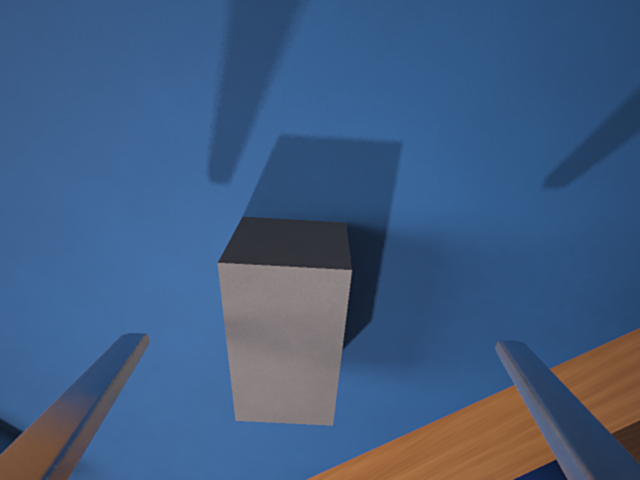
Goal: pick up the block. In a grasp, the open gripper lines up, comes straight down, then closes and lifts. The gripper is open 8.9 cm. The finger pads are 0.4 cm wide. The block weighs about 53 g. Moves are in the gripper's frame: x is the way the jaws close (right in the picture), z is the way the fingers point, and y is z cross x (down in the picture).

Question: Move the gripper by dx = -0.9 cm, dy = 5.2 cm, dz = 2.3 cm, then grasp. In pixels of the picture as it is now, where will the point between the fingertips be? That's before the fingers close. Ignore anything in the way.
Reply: [298, 392]

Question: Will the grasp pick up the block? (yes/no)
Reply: no

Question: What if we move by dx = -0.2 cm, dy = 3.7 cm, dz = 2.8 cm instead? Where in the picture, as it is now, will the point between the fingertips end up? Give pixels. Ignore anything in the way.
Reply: [315, 357]
